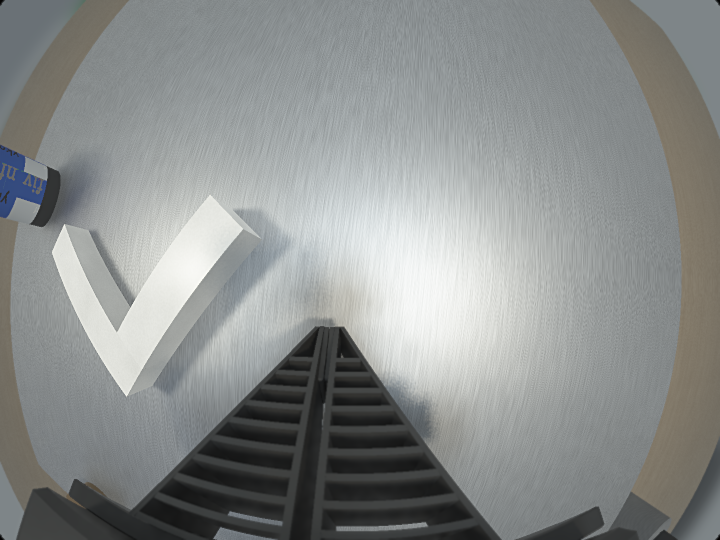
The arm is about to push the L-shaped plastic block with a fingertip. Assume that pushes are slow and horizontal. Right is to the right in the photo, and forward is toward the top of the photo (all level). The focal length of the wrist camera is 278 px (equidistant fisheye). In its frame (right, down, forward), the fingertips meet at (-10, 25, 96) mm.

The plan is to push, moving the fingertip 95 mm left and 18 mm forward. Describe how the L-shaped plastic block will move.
It slides, and turns counterclockwise by about 15° (seen from above).
